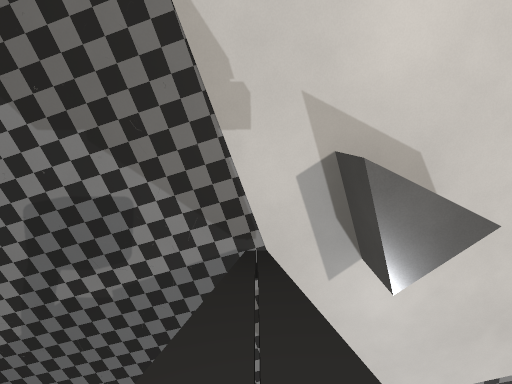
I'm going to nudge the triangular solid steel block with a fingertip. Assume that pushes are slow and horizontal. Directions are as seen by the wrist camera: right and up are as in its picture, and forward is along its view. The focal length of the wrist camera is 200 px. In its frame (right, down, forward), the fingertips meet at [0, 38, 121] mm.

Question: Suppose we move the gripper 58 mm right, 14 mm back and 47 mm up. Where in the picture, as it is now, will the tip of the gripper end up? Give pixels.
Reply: [364, 175]

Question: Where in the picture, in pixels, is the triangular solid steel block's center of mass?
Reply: [397, 217]

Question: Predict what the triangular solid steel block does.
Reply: It slides, and turns clockwise by about 40° (seen from above).
